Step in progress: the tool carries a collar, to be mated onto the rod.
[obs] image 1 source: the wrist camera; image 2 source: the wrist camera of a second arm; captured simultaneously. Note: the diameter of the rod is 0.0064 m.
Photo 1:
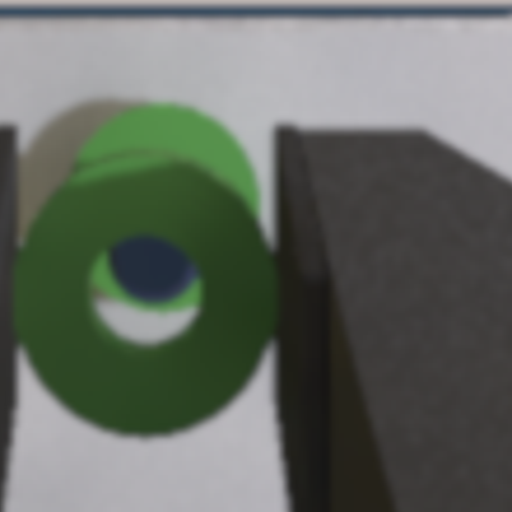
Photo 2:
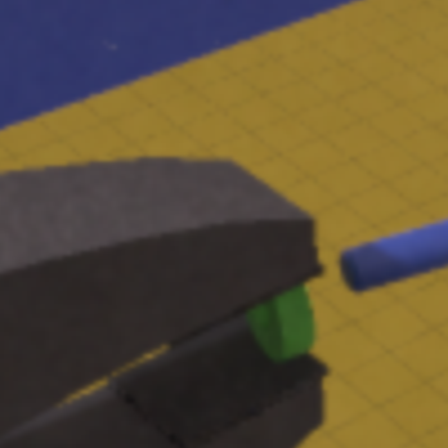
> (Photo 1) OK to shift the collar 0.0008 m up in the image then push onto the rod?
Yes. It's already straight, so go ahead.
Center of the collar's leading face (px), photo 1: (147, 283)
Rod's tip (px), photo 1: (154, 254)
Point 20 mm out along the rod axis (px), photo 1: (147, 292)
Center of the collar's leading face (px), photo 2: (290, 295)
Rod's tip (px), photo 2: (346, 273)
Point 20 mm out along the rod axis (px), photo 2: (210, 313)
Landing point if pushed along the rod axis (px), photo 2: (348, 277)
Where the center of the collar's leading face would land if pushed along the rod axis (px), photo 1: (150, 267)
